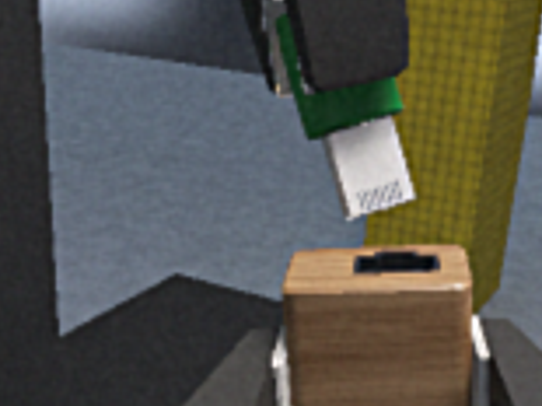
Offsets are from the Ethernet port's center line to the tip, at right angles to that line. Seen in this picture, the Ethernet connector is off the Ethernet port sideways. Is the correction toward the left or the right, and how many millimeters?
Toward the right, 2.5 mm

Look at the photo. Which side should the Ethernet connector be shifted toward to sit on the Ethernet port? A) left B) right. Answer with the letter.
B

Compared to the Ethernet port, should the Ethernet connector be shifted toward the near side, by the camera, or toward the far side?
Toward the near side, 13.9 mm.

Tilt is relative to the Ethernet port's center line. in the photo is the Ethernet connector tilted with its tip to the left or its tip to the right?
right

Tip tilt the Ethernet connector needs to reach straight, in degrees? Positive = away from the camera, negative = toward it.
+14°
